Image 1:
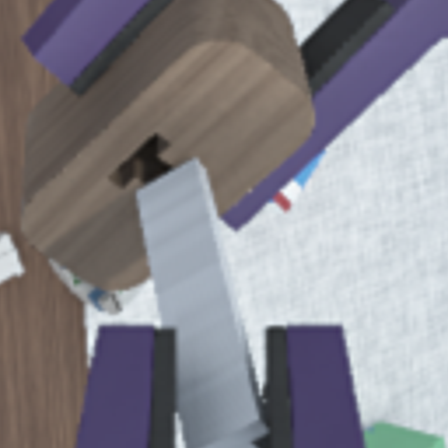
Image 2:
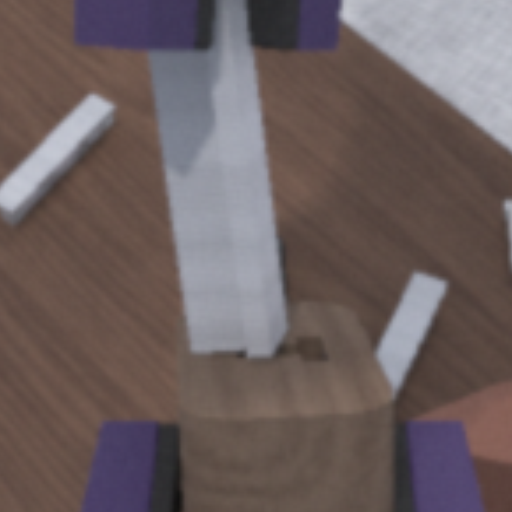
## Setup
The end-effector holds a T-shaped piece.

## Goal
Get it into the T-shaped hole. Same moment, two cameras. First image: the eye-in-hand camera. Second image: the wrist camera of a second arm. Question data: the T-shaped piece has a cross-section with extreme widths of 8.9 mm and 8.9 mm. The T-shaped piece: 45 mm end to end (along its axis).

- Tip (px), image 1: (183, 196)
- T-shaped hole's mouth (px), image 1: (157, 174)
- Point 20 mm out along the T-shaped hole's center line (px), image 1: (165, 273)
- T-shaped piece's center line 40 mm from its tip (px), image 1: (236, 427)
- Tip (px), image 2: (237, 344)
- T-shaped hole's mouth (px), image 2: (280, 349)
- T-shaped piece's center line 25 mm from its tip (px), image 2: (205, 108)
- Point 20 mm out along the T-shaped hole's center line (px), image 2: (275, 160)
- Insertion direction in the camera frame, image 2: [0.02, 0.92, 0.38]
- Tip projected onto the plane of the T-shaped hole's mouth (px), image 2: (238, 351)
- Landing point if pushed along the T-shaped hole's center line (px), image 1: (183, 193)

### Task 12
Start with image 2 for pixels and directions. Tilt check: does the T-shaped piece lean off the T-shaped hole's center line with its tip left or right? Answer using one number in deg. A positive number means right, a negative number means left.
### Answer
5.4

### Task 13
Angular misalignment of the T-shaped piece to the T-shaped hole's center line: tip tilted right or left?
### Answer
Right

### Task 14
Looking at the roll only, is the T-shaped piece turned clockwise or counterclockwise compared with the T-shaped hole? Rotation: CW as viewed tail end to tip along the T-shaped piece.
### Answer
Clockwise

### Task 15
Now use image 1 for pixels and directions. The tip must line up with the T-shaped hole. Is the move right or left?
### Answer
Left
